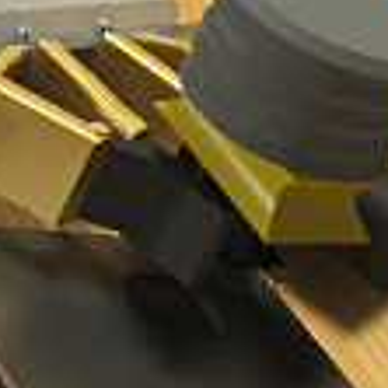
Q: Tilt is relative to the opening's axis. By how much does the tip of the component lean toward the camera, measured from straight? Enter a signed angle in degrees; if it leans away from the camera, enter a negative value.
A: -4°
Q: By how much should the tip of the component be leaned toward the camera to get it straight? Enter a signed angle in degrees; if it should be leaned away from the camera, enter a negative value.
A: 4°
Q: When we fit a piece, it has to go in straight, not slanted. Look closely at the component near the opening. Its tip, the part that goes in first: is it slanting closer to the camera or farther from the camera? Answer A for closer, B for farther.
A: B
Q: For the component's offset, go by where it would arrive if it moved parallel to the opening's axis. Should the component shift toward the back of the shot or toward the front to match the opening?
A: Toward the front
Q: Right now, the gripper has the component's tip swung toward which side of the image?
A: Right
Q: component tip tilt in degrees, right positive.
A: 2
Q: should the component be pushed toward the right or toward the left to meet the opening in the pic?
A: toward the left
